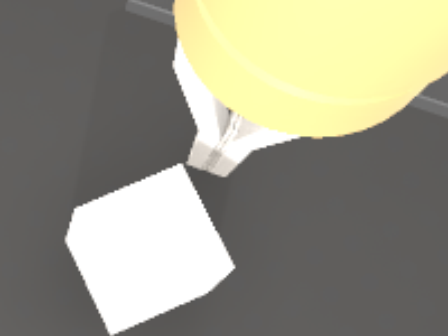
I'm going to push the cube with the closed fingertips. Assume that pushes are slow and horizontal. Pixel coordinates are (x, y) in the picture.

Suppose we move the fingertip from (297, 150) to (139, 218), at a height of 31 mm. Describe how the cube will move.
It slides, and turns counterclockwise by about 40° (seen from above).
